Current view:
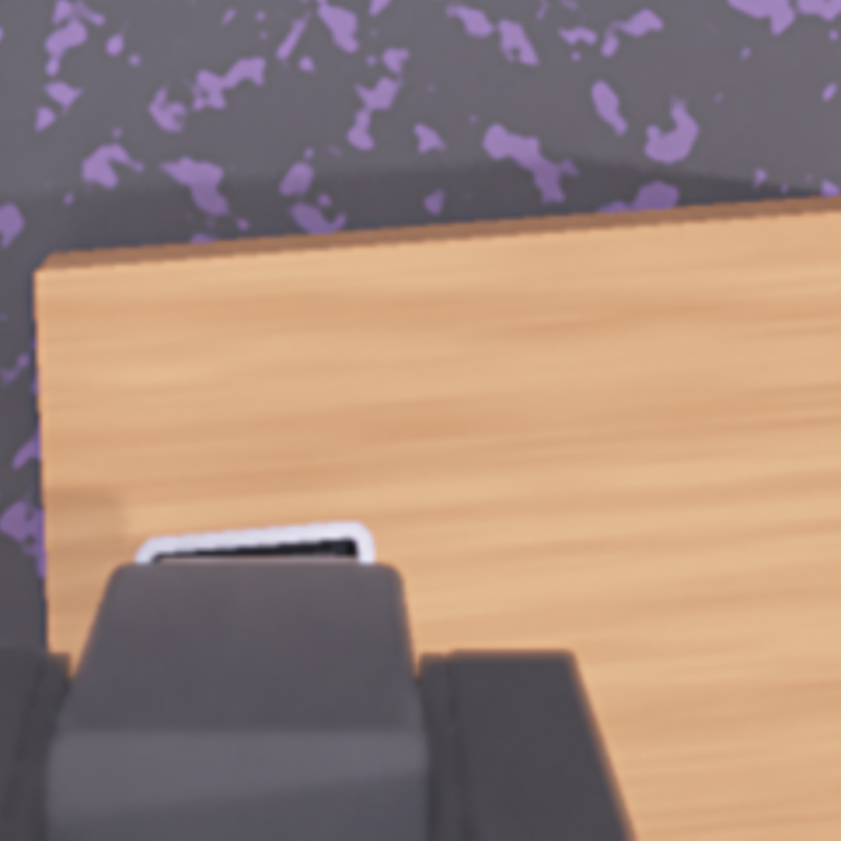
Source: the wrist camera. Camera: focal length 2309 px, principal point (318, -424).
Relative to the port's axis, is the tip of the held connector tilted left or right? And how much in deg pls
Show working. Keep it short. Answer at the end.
Tip at (261, 600)
30 mm back along its center line: (245, 772)
If it were straight, that would be at (288, 728)
The difference has a component of 43.5 px left
At about 22.01 px/mm, that's 43.5 / 22.01 = 2.0 mm
Its rear end leans asin(2.0 / 30) = 4° that way, so its tip points right
Answer: right, 4 deg
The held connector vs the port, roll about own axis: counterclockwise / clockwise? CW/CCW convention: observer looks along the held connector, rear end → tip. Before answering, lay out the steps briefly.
Across its tip, its midline runs from (157, 600) to (364, 600)
Matched to the port, that would run from (158, 607) to (364, 593)
So it's rolled about 4° clockwise
Answer: clockwise
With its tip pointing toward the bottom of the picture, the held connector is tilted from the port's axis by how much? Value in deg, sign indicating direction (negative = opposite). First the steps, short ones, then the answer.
Tip at (261, 600)
30 mm back along its center line: (245, 772)
If it were straight, that would be at (288, 728)
The difference has a component of 44.3 px toward the bottom of the picture
At about 24.05 px/mm, that's 44.3 / 24.05 = 1.8 mm
Its rear end leans asin(1.8 / 30) = 3° that way, so its tip points toward the top of the picture
Answer: -3
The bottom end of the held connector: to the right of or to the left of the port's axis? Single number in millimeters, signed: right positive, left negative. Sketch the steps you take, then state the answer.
Tip at (261, 600), port at (256, 589)
Gap along the axis ≈ 3.0 mm
Pushed straight in, it lands at (259, 590)
Its miss has a component of 2.4 px right
Scale that way ≈ 16.84 px/mm
Offset = 2.4 / 16.84 = 0.1 mm
Answer: 0.1
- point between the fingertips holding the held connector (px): (245, 818)
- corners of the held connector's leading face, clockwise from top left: (158, 559), (364, 559), (364, 641), (157, 641)
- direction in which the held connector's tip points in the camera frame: [0.00, 0.18, 0.98]
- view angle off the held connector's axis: 14 deg
